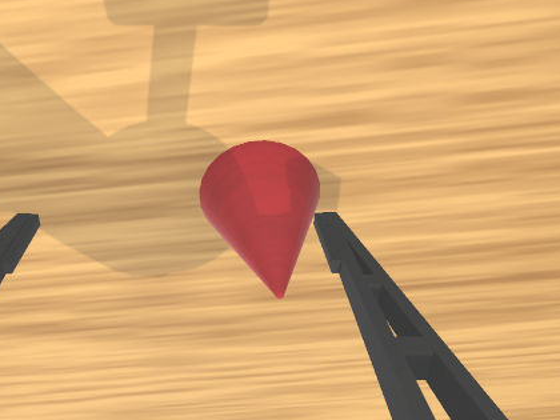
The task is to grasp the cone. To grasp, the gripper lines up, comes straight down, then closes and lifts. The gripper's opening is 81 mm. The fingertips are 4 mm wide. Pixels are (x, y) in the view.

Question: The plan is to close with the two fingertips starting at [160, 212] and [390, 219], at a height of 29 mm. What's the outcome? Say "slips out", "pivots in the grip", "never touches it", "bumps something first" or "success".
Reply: slips out
